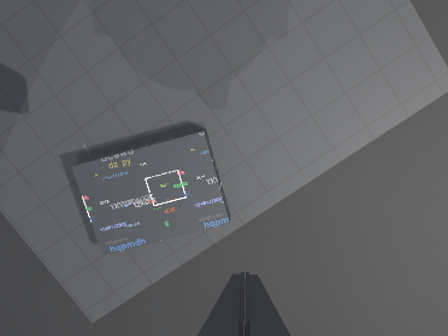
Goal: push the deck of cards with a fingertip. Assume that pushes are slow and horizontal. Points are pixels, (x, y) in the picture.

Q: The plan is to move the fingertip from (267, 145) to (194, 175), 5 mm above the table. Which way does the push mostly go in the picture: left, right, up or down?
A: left

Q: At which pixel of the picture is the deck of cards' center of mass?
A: (154, 192)

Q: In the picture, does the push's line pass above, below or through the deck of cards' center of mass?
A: Through it

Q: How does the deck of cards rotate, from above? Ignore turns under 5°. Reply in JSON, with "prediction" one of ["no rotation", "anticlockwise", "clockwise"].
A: {"prediction": "no rotation"}
